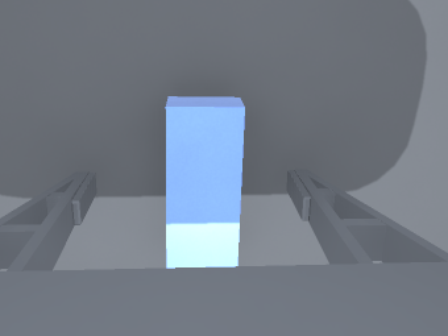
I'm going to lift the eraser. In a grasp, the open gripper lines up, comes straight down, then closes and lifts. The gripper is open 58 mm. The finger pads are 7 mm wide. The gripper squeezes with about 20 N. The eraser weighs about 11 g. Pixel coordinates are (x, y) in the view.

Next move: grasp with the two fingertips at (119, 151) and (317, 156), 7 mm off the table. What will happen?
It's held firmly, and lifts cleanly.
